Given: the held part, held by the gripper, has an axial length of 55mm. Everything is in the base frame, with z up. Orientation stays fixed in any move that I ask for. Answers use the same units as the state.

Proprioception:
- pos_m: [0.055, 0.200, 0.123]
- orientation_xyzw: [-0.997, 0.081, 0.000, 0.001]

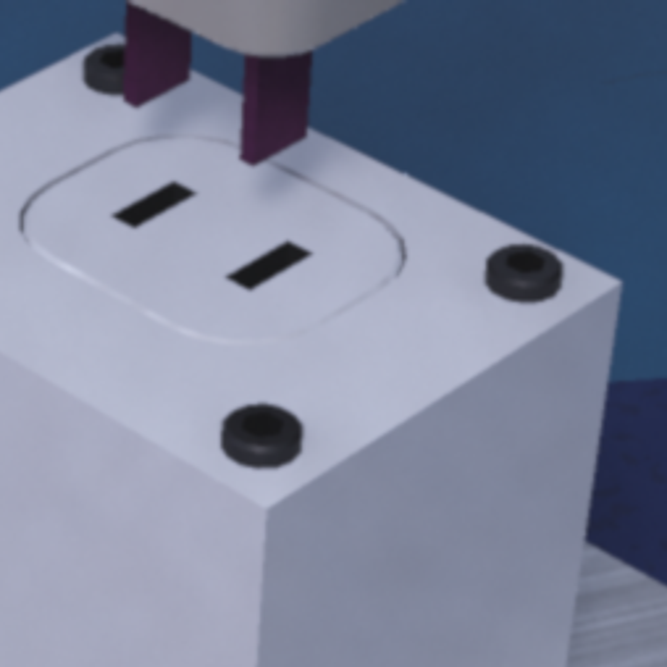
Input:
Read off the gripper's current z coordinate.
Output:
0.123 m
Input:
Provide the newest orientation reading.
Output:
[-0.997, 0.081, 0.000, 0.001]
